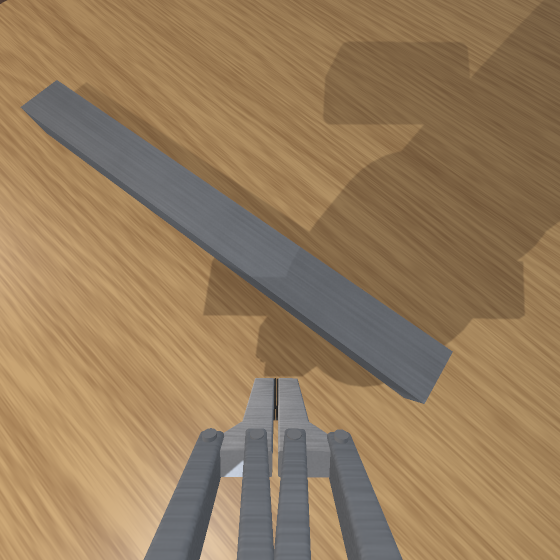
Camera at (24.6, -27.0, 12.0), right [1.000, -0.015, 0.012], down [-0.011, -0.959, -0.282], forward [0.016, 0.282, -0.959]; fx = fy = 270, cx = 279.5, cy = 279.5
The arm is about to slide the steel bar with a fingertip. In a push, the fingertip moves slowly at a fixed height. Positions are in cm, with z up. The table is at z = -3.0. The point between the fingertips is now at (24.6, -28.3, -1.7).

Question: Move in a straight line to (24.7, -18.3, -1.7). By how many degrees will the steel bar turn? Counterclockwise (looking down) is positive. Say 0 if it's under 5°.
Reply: 23
